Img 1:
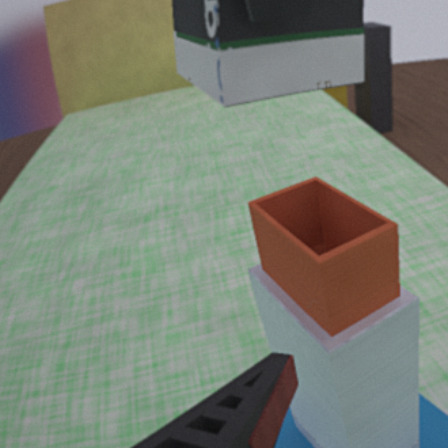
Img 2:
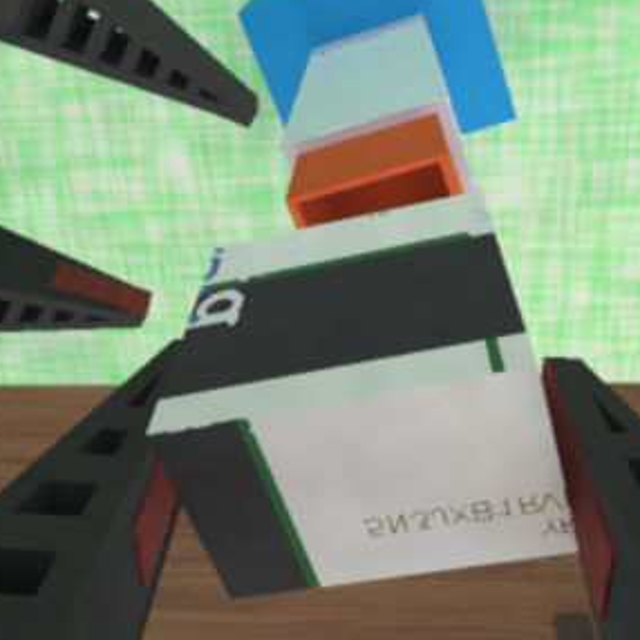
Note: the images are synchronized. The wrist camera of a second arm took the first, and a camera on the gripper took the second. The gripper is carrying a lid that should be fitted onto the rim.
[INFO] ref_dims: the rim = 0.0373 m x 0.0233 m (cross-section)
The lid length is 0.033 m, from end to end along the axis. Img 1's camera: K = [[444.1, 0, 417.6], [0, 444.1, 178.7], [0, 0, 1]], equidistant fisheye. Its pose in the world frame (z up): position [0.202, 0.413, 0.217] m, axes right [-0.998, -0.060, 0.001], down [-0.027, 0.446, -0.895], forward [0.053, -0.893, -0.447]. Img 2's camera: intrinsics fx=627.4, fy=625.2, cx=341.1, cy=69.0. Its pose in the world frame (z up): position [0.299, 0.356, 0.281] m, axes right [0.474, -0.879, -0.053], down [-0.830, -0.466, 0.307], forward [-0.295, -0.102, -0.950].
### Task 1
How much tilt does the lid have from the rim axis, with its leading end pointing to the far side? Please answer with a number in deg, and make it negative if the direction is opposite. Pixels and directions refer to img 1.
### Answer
-1

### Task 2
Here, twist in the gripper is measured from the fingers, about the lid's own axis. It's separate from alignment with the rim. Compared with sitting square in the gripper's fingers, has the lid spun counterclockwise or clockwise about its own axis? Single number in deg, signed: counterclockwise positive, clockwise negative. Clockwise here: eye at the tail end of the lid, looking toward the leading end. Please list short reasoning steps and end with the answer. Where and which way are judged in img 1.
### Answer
Across its leading end, its midline runs from (195,87) to (313,67)
Square in the fingers, that would run from (194,84) to (319,70)
So it's rolled about 16° counterclockwise
Answer: +16

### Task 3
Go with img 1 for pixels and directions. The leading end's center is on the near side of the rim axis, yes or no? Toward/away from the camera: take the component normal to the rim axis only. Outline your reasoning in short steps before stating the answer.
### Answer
Img 1: leading end at (257,76), rim at (317,212)
Img 2: leading end at (368,290), rim at (381,222)
Let g be the gap along the axis, d the offset away from img 1's camera, and s the offset to the right in img 1
s ≈ -10.2 mm
In img 1 it looks 30.6 mm out along the axis: 0.87 g + 0.5 d + 0.03 s = 30.6
In img 2 it looks -2.2 mm across the axis (right is positive): 0.99 d - 0.15 s = -2.2
Solving: g = 37.7 mm, d = -3.8 mm
Answer: Yes

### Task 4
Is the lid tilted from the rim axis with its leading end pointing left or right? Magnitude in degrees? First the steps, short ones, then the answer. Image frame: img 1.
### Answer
Leading end at (257,76)
10 mm back along its center line: (254,30)
If it were straight, that would be at (253,31)
The difference has a component of 1.8 px right
At about 4.66 px/mm, that's 1.8 / 4.66 = 0.4 mm
Its tail end leans asin(0.4 / 10) = 2° that way, so its leading end points left
Answer: Left, 2 degrees

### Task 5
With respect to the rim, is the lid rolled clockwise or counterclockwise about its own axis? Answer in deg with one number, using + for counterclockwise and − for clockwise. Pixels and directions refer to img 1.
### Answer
-4

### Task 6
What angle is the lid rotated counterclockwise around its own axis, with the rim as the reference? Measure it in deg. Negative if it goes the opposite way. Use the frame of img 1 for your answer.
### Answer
-4

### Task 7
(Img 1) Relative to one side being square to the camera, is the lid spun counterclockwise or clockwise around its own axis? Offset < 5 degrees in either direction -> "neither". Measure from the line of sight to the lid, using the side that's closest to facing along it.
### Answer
Counterclockwise

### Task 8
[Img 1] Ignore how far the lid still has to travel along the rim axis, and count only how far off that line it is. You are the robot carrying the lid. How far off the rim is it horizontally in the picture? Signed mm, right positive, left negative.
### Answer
-10.2 mm

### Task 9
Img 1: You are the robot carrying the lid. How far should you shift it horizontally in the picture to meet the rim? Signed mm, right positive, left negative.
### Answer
+10.2 mm
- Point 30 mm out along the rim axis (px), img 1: (305,100)
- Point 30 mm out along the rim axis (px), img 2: (382,313)
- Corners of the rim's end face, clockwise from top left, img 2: (284,200), (447,153), (477,243), (320,285)
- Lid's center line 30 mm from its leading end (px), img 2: (368,467)
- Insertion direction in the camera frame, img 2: [0.05, -0.31, 0.95]
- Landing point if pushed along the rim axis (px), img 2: (370,179)
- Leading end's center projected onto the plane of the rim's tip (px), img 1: (279,226)
